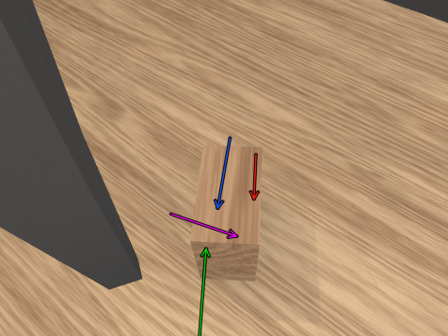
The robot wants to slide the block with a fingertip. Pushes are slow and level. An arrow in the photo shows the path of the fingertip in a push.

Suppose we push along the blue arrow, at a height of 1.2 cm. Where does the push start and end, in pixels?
From [230, 137] to [217, 208]

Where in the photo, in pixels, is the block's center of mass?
[230, 215]

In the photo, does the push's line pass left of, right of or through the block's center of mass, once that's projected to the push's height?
Left of it

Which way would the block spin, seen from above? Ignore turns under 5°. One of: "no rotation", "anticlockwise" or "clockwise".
anticlockwise
